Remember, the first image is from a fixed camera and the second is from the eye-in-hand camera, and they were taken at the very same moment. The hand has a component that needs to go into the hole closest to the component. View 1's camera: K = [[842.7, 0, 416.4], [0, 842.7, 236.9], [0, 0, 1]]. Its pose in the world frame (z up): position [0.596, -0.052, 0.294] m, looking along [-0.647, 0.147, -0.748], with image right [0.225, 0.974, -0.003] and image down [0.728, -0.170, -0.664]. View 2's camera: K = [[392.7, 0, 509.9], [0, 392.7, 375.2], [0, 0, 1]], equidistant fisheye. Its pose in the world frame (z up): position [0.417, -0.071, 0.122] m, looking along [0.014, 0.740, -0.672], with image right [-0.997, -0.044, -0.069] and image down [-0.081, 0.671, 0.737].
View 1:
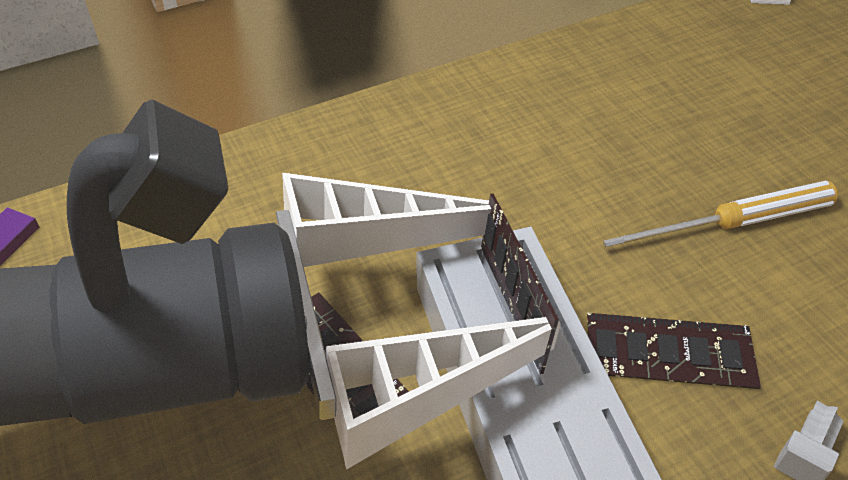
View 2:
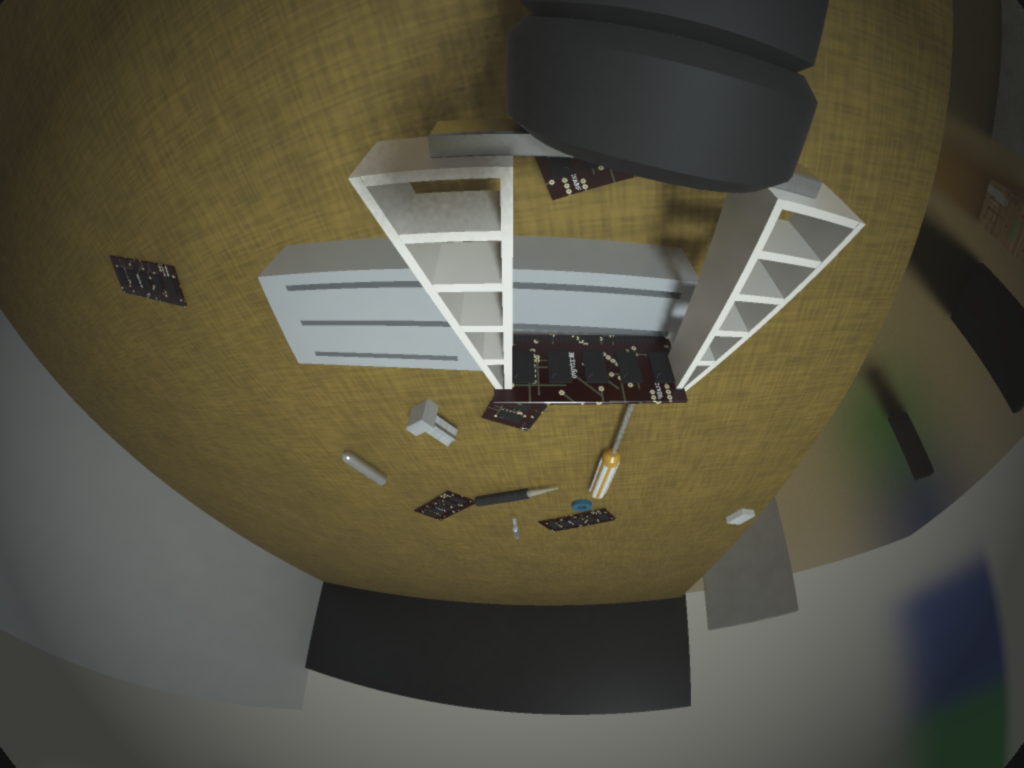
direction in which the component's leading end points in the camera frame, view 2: [0.00, -0.80, 0.60]
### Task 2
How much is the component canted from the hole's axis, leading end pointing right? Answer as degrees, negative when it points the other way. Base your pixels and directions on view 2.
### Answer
-2.7
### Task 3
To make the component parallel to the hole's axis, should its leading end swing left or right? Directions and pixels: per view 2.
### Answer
right
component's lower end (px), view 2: (585, 335)
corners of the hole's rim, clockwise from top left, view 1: (475, 250), (482, 249), (543, 384), (536, 386)
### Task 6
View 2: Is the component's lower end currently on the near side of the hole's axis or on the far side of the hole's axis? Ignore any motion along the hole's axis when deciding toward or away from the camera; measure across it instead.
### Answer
far side
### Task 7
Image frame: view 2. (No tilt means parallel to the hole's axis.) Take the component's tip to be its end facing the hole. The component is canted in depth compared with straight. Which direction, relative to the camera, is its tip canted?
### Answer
Toward the camera
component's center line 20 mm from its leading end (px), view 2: (591, 373)
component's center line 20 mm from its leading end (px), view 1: (516, 274)
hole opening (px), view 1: (507, 313)
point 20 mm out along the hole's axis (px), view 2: (586, 363)
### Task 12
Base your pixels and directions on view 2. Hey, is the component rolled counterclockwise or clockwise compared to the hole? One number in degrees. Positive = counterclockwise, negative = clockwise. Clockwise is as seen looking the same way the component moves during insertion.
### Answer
-0.8
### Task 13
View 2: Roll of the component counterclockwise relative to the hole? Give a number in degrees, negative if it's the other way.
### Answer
-0.8
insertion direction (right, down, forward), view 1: [0.00, 0.66, 0.75]
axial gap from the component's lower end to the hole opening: 2.8 mm
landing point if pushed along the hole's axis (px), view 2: (584, 331)
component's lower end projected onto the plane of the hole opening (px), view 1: (509, 310)
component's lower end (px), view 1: (509, 306)
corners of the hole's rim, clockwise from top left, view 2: (492, 322), (668, 331), (666, 337), (493, 328)
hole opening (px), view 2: (582, 329)
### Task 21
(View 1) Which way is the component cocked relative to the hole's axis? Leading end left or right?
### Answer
left
